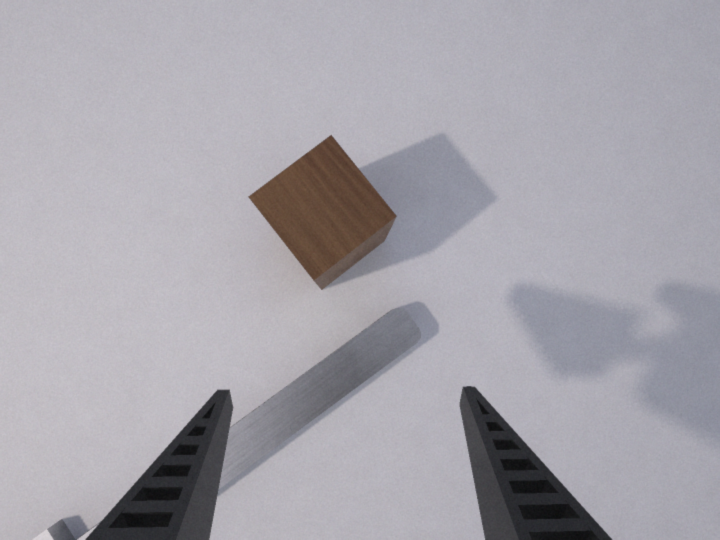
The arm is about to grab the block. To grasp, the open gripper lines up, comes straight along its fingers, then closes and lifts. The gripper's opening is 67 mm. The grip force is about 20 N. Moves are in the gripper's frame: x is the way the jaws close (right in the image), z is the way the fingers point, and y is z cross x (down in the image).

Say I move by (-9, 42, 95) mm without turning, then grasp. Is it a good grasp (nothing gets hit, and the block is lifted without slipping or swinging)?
No.

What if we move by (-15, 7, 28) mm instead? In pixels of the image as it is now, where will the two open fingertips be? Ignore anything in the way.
(206, 348) and (398, 346)

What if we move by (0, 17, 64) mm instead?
(267, 308) and (425, 307)

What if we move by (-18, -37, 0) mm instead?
(137, 298) and (409, 296)

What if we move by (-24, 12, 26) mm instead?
(182, 364) and (374, 361)

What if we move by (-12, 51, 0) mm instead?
(216, 497) and (407, 493)

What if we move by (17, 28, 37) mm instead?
(305, 372) and (476, 370)

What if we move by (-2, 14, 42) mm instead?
(254, 336) and (429, 335)

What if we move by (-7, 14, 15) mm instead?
(224, 393) and (425, 390)
